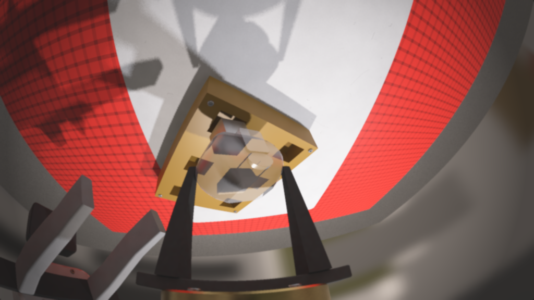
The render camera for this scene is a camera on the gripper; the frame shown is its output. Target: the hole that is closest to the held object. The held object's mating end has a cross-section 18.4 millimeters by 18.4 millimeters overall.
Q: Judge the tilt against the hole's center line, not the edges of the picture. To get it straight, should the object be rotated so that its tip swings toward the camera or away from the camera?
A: Away from the camera
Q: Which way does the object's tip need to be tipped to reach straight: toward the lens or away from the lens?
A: Away from the lens, by 9°.
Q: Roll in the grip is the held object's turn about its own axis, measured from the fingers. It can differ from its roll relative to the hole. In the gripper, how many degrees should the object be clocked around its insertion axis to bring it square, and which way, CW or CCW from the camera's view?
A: 32° CCW
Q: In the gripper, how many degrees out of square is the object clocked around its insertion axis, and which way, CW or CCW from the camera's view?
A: 32° CW
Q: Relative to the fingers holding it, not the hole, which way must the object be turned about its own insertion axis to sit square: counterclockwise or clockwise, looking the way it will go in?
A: Counterclockwise
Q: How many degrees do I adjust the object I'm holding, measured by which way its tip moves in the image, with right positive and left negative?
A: 13°
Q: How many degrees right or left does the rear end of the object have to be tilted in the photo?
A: 13° left.
